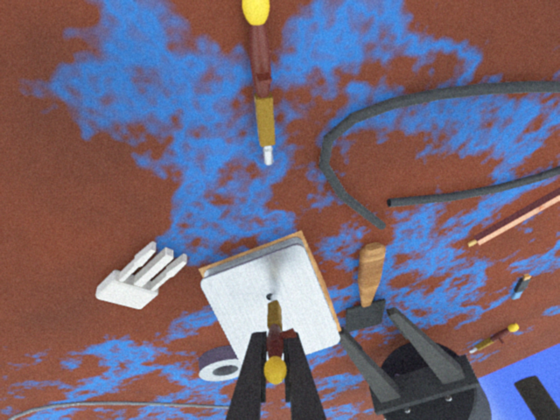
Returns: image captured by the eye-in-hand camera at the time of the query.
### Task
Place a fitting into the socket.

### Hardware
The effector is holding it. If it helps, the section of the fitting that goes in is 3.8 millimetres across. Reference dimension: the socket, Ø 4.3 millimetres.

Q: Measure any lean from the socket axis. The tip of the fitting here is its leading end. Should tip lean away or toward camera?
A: toward
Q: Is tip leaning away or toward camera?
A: away
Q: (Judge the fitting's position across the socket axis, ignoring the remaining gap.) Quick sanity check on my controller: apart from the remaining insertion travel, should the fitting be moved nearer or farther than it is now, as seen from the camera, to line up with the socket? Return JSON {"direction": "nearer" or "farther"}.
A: {"direction": "farther"}
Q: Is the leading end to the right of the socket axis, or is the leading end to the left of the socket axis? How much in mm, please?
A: 2 mm right
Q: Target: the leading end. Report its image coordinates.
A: (274, 297)
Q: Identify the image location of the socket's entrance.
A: (270, 296)
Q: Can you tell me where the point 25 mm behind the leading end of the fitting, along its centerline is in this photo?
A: (274, 322)
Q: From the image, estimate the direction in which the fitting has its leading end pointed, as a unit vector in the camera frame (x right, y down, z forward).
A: [-0.02, -0.19, 0.98]
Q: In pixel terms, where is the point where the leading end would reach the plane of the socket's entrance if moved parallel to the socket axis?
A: (274, 295)
